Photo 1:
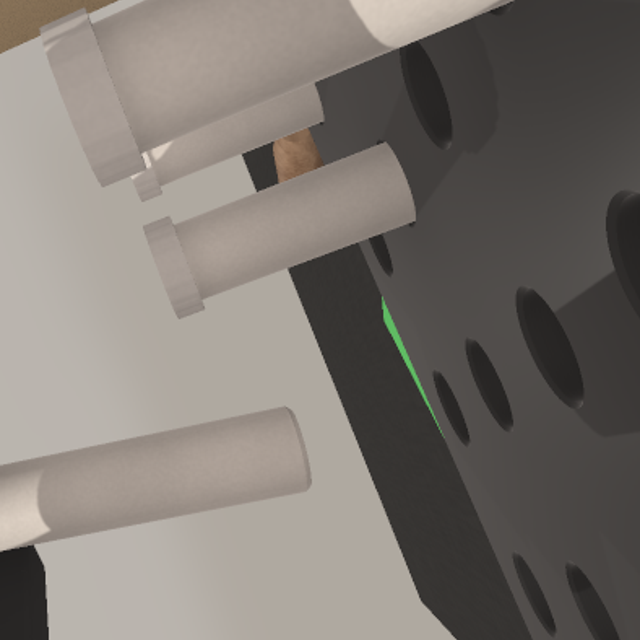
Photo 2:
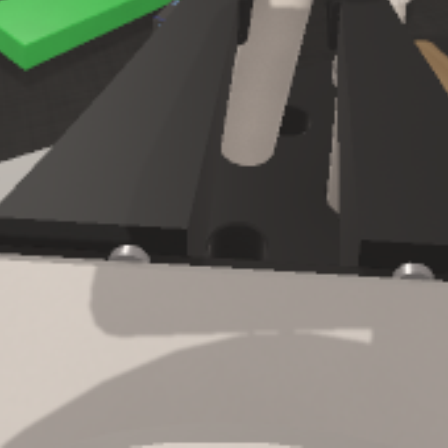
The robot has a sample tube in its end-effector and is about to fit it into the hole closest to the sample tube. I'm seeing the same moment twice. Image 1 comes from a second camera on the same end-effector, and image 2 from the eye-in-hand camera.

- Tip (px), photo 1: (300, 447)
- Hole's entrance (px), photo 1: (488, 384)
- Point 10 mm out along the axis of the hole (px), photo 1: (433, 402)
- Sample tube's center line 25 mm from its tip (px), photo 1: (171, 473)
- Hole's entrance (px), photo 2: (237, 246)
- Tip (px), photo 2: (244, 145)
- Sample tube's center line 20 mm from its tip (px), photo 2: (259, 86)
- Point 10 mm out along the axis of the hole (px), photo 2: (239, 218)
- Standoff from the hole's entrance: 35.7 mm
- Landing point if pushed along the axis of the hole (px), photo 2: (238, 249)
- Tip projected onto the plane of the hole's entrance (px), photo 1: (490, 385)
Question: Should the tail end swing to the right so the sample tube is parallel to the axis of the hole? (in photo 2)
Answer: No
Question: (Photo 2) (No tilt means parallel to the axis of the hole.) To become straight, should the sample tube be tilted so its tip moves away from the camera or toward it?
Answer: It should be tilted so its tip moves toward the camera.
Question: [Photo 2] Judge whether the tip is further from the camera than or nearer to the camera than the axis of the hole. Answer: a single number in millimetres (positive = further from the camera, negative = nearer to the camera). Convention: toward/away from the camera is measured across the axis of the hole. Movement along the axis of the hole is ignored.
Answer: -1.1
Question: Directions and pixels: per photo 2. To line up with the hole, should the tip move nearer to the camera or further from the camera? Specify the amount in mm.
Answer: 1.1 mm further
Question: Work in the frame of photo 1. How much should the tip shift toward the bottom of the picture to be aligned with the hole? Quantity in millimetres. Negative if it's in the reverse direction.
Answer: -0.3
